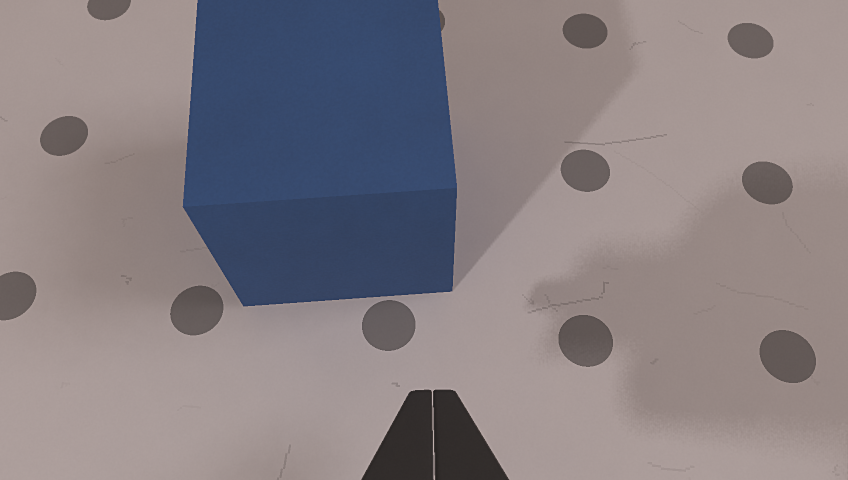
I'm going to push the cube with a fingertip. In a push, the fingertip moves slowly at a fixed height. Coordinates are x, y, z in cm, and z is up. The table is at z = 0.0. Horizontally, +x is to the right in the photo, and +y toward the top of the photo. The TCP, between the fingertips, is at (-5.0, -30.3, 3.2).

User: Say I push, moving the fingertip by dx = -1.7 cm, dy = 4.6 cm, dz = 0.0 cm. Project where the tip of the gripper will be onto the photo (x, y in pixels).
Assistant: (357, 202)

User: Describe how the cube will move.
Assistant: It slides along with almost no turn.
